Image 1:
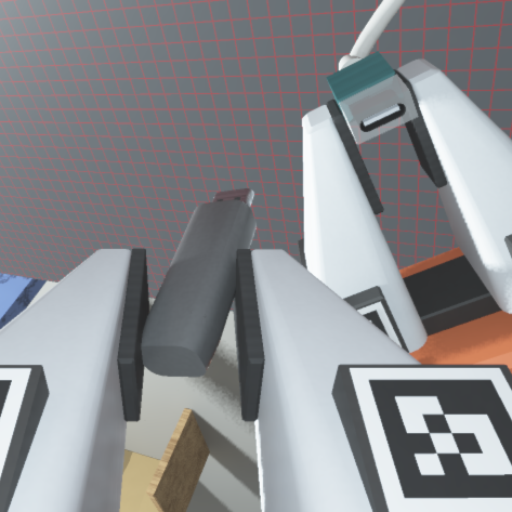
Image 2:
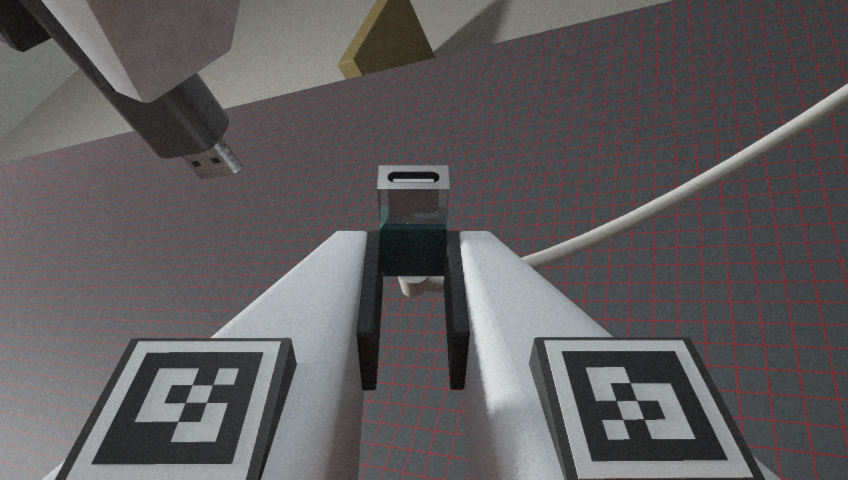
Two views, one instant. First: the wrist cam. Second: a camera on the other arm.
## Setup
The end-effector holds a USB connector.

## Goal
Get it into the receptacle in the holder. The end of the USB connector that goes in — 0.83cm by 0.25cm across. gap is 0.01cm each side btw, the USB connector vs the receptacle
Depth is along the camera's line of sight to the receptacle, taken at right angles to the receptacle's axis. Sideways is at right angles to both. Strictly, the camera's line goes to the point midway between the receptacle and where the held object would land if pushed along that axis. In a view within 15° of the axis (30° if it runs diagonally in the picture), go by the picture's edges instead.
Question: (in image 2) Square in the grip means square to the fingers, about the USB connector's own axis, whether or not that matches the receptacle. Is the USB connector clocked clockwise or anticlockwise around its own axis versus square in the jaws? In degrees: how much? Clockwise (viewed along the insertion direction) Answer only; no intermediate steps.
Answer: 23° anticlockwise
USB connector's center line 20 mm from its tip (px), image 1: (207,265)
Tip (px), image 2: (221,172)
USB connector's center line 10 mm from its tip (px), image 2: (182,122)
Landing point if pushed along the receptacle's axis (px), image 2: (223,178)
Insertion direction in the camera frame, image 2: [-0.01, 0.68, 0.73]
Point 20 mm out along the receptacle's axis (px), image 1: (415,169)
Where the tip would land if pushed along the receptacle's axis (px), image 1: (234,190)
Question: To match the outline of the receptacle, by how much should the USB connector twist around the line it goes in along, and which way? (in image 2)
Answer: Anticlockwise, 9°.
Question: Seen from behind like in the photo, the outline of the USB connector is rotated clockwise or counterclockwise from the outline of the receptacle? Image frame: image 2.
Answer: clockwise
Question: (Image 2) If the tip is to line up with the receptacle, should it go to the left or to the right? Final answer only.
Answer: Right
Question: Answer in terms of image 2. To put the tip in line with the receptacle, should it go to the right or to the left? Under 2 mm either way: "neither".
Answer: Right
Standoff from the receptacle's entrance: 1 mm
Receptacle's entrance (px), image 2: (413,176)
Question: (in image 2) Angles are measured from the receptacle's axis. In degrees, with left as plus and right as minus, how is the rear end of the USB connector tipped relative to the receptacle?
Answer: +18°
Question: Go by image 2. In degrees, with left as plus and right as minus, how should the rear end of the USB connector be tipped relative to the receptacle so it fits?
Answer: -18°
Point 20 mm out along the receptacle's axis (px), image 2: (413,64)
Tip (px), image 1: (234,194)
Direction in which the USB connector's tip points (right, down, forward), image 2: [0.30, 0.64, 0.71]
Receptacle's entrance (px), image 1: (382,117)
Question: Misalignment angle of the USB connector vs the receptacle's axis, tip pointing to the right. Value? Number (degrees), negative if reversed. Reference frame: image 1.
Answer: 18
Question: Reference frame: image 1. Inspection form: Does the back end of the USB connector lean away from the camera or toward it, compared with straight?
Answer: The back end leans 3° away from the camera.
